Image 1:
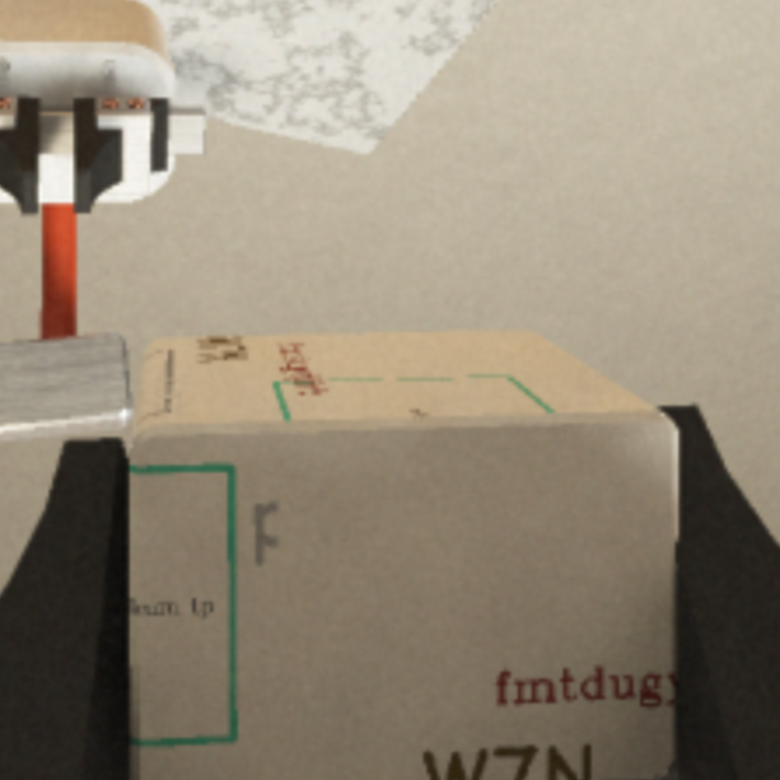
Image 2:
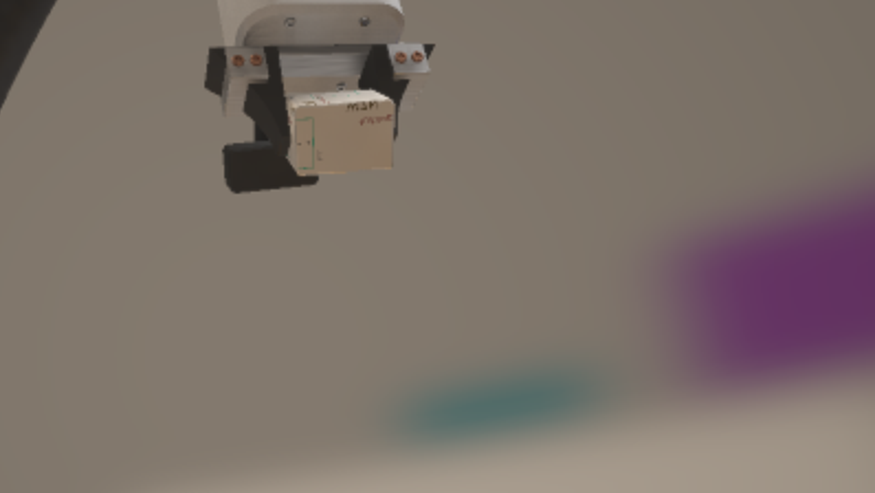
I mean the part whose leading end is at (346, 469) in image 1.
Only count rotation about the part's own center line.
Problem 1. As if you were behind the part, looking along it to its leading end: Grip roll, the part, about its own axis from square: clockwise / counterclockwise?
clockwise
